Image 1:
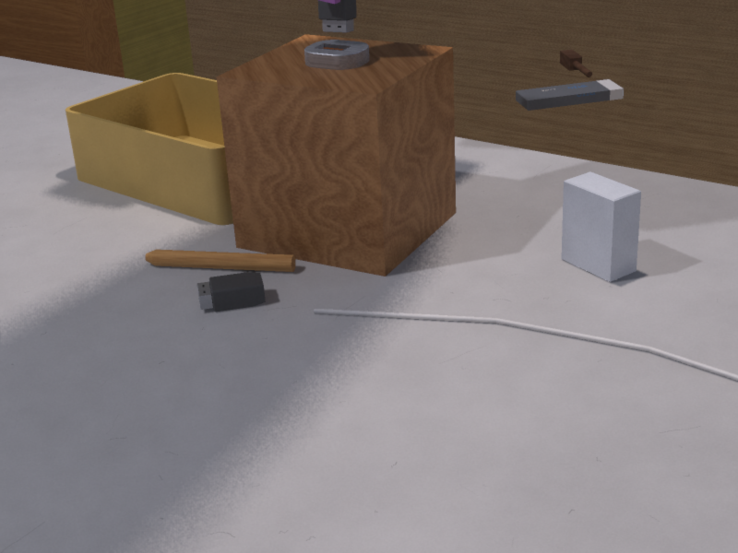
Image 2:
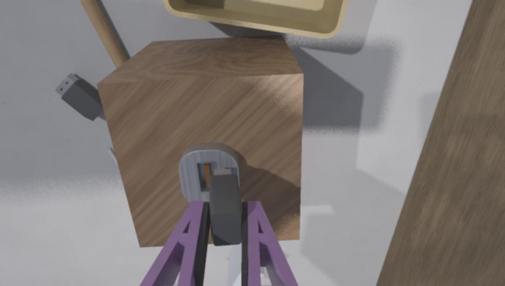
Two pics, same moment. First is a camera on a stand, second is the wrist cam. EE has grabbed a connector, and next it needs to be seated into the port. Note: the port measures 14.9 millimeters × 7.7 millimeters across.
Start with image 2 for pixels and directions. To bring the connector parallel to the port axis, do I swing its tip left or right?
Right
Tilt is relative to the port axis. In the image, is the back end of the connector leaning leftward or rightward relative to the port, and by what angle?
Rightward, 5.8°
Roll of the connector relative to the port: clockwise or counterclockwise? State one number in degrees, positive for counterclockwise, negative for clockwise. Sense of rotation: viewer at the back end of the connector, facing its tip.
-3.7
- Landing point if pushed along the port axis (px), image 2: [223, 175]
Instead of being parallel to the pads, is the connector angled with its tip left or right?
Left
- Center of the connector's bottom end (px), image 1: [338, 31]
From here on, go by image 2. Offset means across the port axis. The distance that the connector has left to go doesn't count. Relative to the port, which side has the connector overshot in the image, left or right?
Right
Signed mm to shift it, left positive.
6.9 mm
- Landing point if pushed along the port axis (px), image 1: [339, 43]
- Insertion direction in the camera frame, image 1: [0.05, 0.89, 0.45]
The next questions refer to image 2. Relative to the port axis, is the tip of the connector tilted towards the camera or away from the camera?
Away
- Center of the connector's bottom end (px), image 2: [222, 183]
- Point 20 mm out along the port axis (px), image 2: [202, 205]
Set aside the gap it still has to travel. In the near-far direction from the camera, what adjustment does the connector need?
Move it farther from the camera.
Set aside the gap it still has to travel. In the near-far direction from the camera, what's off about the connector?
It's too near the camera.
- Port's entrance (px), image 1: [332, 47]
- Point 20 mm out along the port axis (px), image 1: [330, 6]
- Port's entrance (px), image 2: [207, 177]
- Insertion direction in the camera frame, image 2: [-0.02, -0.46, 0.89]
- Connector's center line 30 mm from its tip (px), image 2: [227, 228]
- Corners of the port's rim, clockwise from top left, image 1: [315, 47], [323, 43], [349, 46], [341, 50]
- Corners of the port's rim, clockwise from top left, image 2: [196, 163], [214, 162], [217, 190], [200, 191]
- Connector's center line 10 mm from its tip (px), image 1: [337, 10]
